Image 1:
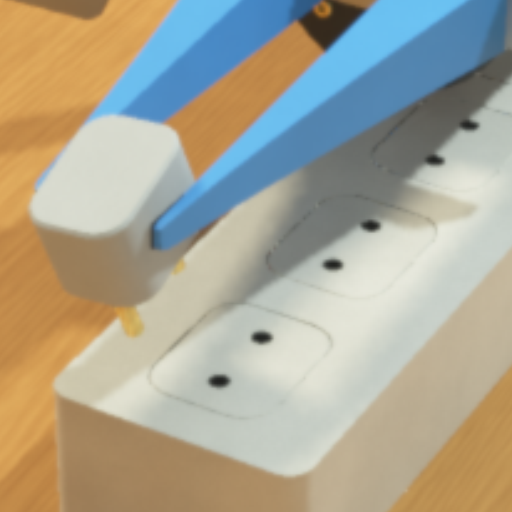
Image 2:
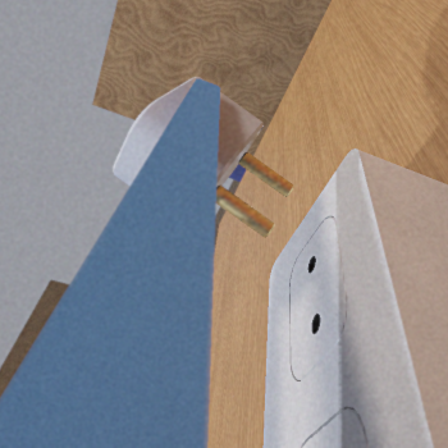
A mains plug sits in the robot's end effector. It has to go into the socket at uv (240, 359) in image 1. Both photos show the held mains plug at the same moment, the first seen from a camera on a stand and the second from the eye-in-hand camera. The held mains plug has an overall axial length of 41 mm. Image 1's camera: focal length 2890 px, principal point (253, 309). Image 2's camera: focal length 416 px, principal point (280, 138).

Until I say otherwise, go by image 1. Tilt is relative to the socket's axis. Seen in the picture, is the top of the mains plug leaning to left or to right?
left

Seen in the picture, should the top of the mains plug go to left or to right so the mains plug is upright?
right

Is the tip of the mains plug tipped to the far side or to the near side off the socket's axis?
Far side

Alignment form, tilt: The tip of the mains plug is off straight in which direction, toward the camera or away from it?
The tip is off straight by 13° away from the camera.

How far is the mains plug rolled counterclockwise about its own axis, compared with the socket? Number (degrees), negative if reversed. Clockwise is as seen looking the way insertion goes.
0

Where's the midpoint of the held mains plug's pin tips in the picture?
(156, 299)

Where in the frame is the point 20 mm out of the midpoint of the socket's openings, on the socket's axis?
(240, 285)

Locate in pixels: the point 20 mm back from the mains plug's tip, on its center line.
(130, 239)

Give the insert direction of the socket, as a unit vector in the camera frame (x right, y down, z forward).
[0.00, 0.82, 0.58]

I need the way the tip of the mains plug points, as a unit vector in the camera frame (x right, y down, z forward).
[0.25, 0.64, 0.72]

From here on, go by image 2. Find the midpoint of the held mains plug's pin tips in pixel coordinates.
(281, 210)

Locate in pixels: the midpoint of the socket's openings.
(313, 292)

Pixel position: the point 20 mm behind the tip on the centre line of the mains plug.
(221, 167)

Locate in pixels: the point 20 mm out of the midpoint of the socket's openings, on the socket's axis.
(247, 272)

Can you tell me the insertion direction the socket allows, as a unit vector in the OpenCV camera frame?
[0.91, 0.35, 0.22]

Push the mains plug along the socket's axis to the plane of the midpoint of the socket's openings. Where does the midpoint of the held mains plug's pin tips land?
(336, 228)

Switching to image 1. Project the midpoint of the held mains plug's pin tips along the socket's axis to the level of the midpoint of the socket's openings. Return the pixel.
(157, 362)

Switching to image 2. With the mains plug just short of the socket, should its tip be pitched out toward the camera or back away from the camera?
Back away from the camera

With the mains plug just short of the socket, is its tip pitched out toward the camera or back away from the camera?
Out toward the camera

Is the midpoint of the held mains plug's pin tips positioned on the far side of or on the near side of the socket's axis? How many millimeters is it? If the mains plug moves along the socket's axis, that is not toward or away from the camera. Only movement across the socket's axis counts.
4 mm to the near side

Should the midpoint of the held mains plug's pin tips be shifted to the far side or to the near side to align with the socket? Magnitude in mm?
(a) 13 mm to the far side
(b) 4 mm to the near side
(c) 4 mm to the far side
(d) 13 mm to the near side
c
